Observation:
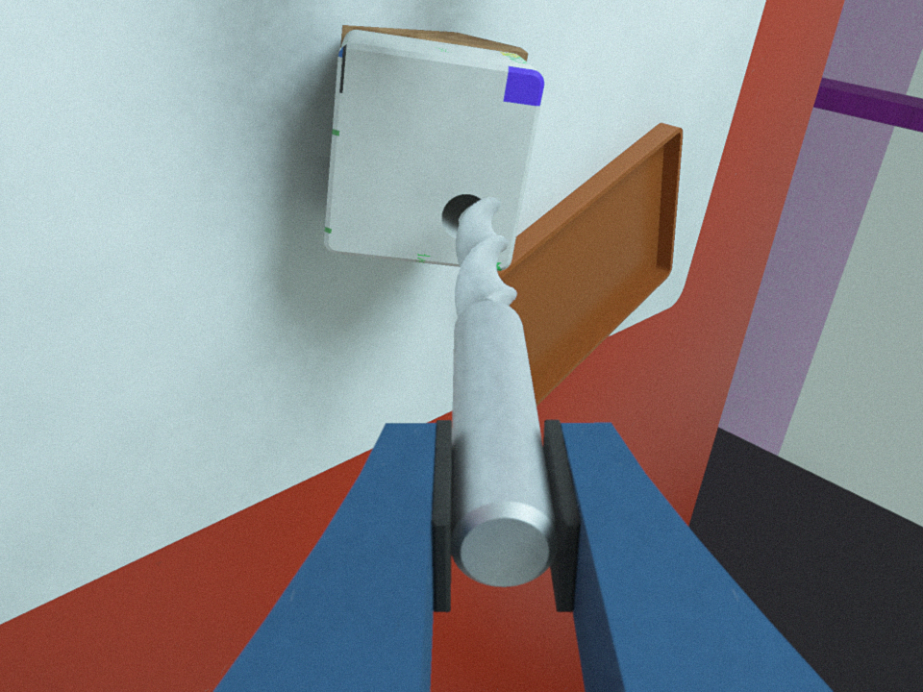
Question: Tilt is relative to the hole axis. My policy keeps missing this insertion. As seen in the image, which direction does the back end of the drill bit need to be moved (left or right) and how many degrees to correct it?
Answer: Right, 5 degrees
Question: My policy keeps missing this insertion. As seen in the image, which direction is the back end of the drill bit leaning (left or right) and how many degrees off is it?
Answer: Left, 5 degrees
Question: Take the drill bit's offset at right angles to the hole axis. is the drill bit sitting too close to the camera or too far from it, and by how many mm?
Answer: too close to the camera, 3.4 mm
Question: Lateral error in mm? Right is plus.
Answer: 4.0 mm
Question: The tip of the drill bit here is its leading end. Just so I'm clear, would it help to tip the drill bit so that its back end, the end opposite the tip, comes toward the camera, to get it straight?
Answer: No
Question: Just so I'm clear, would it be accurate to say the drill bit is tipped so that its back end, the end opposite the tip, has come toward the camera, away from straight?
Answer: Yes
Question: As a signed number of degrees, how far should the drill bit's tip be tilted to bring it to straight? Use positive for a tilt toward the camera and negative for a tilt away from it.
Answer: +2°
